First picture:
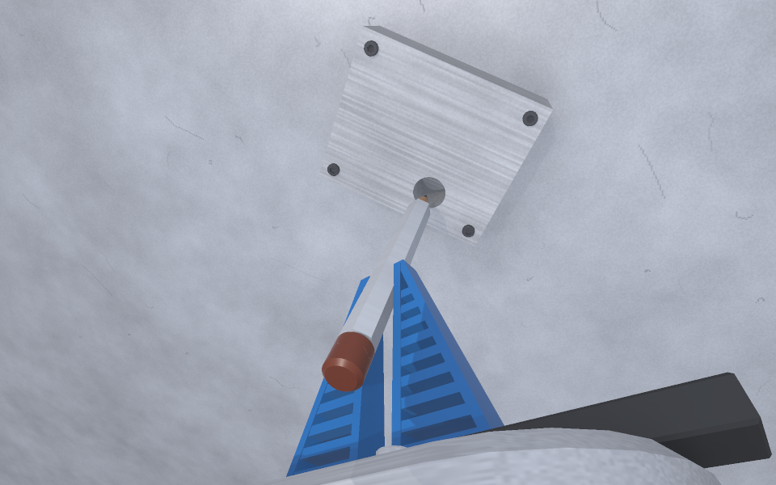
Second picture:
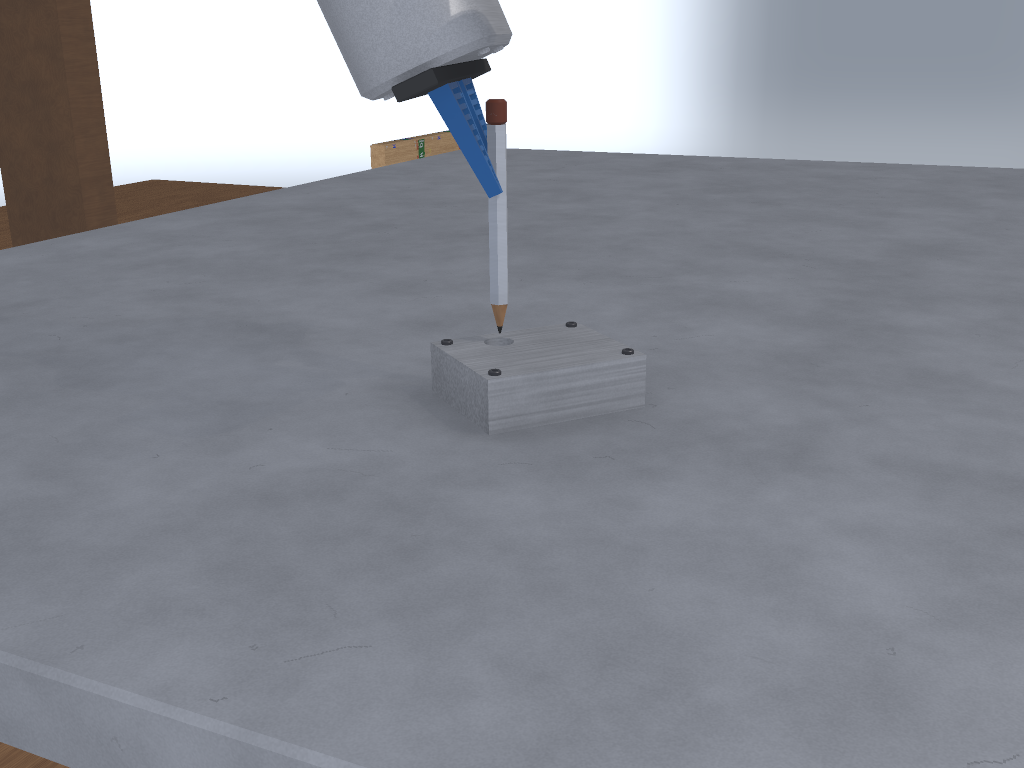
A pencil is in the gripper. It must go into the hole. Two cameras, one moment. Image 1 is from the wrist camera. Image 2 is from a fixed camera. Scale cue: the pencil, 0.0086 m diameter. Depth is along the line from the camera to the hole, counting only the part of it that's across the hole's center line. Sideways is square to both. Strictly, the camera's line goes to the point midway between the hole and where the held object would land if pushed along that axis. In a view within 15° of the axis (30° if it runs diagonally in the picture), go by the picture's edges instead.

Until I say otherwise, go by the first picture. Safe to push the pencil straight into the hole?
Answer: Yes. It's lined up and straight, so guide it straight in.

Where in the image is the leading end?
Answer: [425, 196]

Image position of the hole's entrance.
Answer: [429, 192]

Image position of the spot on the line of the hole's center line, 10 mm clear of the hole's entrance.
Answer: [425, 202]

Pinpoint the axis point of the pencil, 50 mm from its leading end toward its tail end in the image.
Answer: [397, 257]

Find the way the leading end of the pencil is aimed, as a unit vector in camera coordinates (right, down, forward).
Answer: [0.24, -0.45, 0.86]

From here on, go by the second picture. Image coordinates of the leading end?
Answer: [499, 333]

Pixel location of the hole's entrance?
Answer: [499, 341]

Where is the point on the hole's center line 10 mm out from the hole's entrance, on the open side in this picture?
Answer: [498, 319]

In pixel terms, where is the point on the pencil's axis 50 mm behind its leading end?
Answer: [498, 217]

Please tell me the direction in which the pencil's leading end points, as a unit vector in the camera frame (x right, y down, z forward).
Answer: [0.01, 0.95, 0.31]

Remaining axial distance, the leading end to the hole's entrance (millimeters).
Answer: 3.7 mm

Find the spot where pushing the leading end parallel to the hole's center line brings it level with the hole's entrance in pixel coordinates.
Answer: [500, 341]

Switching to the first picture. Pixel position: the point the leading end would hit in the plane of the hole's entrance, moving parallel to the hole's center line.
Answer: [427, 193]
